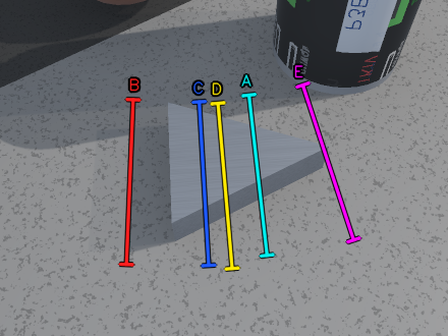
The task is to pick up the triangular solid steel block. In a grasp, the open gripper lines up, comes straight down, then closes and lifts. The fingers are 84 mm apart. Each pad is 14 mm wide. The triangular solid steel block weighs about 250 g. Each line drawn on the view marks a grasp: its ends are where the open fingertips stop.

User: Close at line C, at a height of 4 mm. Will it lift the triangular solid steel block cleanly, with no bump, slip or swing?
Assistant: Yes
